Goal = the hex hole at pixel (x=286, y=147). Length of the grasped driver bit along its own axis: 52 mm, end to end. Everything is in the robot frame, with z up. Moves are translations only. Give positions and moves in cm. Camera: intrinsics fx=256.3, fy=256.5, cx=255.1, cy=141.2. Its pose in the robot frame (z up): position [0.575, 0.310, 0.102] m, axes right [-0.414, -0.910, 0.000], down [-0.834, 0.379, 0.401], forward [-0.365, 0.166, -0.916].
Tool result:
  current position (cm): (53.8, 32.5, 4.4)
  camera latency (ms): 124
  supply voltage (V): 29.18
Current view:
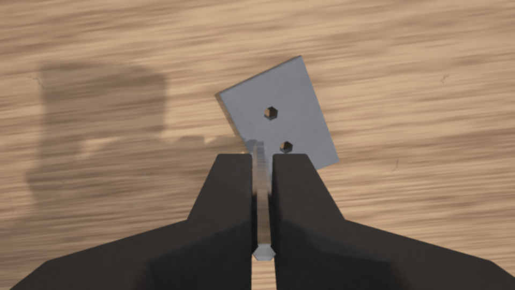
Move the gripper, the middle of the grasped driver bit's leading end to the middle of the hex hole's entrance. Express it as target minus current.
(-0.7, -0.9, -0.6)
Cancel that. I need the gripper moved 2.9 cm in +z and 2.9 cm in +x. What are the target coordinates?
(56.7, 32.5, 7.3)
